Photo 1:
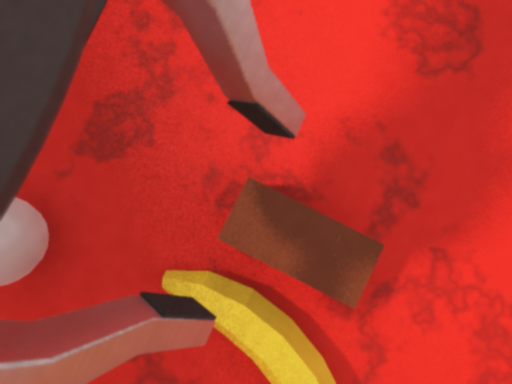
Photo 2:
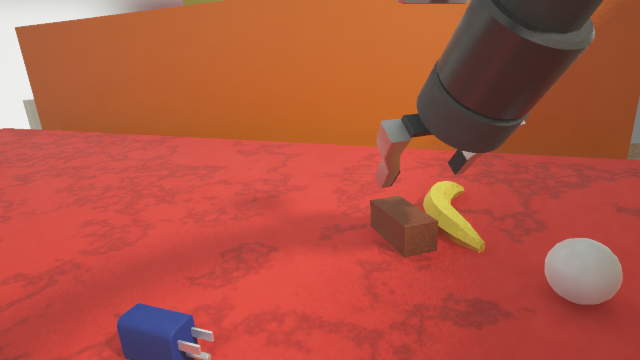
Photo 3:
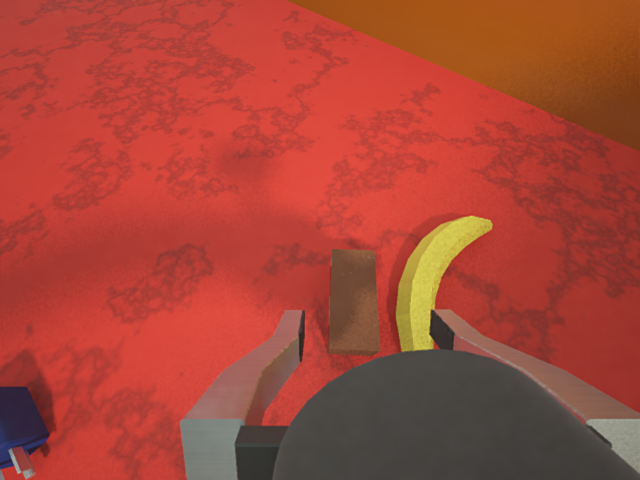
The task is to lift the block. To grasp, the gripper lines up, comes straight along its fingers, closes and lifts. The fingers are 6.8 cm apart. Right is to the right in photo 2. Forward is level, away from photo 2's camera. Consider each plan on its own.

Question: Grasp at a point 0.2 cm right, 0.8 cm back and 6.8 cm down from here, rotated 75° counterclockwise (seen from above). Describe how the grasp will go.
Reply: A finger hits the block on the way in.

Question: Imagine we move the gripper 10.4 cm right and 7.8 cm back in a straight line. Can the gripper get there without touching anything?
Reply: Yes.

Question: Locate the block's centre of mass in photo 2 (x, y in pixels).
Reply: (401, 223)

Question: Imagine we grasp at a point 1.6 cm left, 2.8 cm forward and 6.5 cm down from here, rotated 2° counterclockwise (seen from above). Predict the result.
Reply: A finger hits the banana on the way in.

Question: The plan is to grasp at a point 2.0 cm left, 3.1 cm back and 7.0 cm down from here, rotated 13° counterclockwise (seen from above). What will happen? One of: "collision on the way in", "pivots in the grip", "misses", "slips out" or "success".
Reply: collision on the way in

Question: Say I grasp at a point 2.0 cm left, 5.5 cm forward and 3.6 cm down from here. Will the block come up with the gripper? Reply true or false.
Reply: false

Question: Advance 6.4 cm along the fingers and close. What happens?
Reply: It's held firmly, and lifts cleanly.

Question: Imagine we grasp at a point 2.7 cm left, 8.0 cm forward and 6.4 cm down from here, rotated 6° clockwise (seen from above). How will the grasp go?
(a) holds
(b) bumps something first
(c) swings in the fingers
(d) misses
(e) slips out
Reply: a

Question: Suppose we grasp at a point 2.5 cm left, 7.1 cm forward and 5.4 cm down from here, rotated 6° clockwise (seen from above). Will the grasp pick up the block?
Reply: Yes

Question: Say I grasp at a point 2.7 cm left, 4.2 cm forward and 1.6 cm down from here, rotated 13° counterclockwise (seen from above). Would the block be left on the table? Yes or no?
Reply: Yes
